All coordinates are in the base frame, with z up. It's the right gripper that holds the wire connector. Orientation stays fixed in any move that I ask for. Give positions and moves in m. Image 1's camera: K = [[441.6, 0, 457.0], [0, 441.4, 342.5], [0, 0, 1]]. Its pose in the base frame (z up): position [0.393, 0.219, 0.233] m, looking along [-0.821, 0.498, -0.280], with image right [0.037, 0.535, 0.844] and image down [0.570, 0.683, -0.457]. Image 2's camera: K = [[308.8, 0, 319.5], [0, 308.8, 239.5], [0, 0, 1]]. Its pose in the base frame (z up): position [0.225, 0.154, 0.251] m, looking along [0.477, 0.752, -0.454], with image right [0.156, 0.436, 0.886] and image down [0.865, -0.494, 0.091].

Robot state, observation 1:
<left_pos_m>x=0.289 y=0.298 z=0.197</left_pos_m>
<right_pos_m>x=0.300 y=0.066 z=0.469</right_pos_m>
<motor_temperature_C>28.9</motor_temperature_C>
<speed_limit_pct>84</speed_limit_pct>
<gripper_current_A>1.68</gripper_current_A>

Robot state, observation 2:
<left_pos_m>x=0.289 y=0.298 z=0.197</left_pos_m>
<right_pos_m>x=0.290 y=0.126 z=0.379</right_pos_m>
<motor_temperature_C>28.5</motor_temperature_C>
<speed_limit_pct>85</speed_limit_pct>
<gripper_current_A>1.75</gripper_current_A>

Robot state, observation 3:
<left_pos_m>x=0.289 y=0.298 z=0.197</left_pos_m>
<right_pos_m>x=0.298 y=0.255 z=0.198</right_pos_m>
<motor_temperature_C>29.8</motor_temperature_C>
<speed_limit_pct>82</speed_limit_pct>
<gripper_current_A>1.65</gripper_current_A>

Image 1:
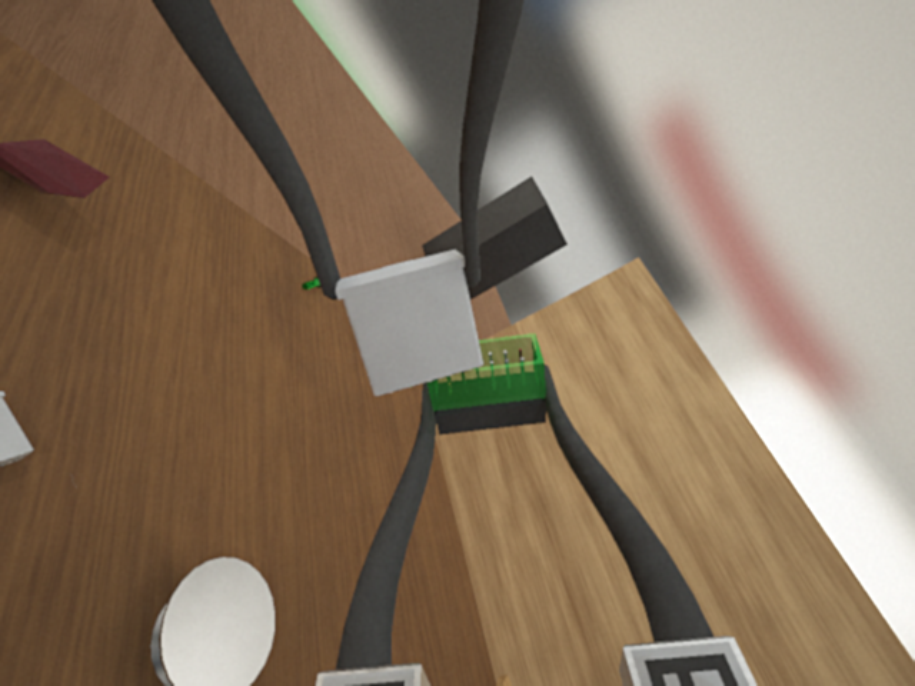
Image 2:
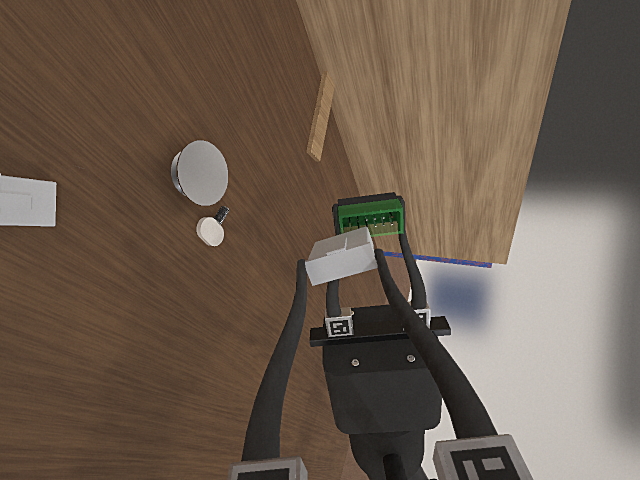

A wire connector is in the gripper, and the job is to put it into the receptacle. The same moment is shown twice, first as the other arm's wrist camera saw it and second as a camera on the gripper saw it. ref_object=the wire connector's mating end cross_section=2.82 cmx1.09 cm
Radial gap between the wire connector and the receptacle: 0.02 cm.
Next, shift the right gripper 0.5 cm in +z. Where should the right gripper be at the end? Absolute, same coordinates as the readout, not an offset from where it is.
x=0.298 y=0.255 z=0.203
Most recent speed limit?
82%
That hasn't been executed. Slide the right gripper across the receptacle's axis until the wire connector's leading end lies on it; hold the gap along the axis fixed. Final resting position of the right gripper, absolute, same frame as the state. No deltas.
x=0.290 y=0.261 z=0.212
